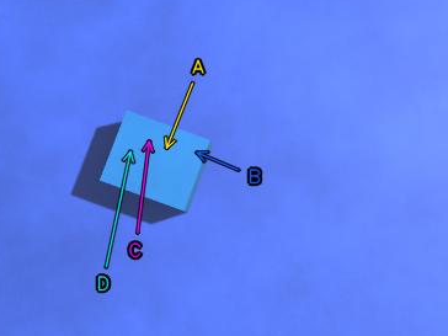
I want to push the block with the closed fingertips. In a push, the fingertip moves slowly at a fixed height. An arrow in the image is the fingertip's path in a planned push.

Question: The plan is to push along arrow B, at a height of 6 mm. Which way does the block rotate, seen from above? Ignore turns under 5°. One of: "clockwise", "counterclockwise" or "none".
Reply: counterclockwise

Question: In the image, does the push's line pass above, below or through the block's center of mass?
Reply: Above it

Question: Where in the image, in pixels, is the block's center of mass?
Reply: [158, 162]

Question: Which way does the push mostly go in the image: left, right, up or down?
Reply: left

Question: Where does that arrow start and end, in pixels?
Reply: From [238, 170] to [197, 152]
